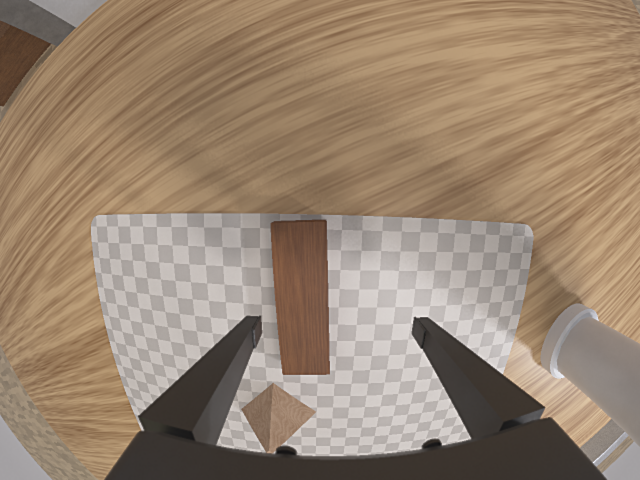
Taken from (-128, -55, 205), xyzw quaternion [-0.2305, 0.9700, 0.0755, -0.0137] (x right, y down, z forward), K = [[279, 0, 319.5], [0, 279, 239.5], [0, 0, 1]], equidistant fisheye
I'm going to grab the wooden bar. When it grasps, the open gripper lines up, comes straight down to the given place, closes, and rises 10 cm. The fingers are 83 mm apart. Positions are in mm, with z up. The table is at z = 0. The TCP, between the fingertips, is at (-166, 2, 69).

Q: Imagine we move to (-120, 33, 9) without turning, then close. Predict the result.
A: A finger hits the wooden bar on the way in.

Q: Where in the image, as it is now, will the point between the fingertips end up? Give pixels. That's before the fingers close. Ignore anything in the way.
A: (260, 298)

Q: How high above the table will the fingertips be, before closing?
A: 9 mm

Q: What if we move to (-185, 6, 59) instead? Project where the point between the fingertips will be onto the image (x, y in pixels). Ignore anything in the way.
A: (362, 335)

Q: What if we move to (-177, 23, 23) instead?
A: (334, 326)

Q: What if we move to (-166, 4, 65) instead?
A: (336, 325)

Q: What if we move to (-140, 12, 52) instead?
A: (290, 308)
